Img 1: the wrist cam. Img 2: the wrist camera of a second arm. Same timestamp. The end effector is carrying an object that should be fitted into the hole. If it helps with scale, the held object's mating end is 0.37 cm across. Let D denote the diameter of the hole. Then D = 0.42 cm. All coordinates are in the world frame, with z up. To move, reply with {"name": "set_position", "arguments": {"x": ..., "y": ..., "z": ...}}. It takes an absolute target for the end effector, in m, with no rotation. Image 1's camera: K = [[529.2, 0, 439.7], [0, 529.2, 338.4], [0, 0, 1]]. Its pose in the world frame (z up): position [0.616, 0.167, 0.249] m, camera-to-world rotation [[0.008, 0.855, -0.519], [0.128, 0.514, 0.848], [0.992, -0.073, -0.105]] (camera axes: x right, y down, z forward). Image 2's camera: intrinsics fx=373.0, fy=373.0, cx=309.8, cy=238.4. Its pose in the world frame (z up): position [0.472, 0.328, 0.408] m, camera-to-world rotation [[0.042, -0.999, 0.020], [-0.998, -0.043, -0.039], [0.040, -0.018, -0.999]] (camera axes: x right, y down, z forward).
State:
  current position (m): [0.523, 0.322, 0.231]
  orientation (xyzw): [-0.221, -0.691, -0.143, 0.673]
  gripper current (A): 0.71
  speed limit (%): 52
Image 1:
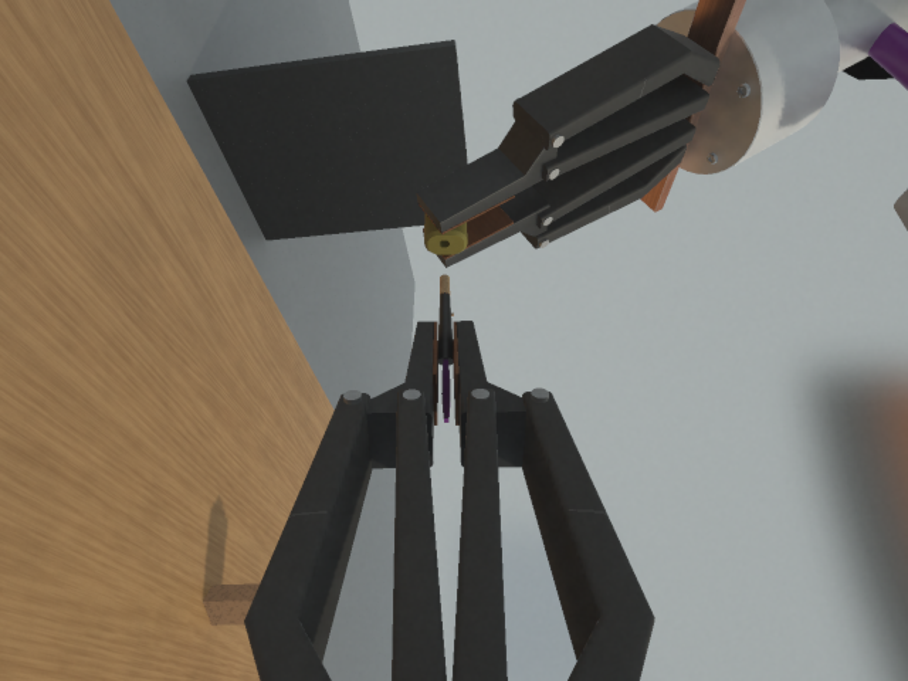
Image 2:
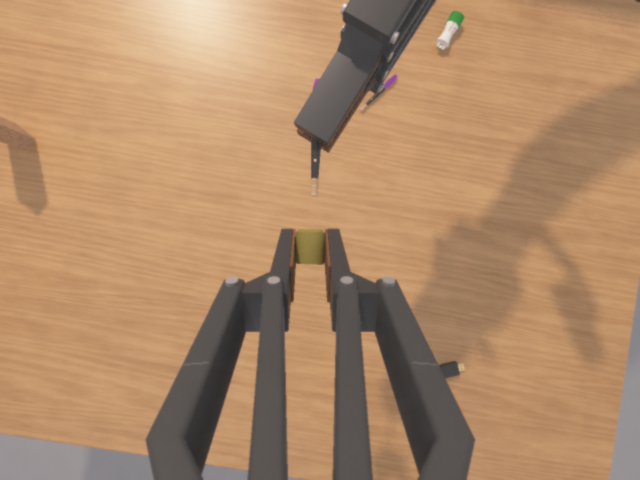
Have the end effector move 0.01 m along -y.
{"name": "set_position", "arguments": {"x": 0.523, "y": 0.312, "z": 0.231}}
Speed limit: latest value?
52%
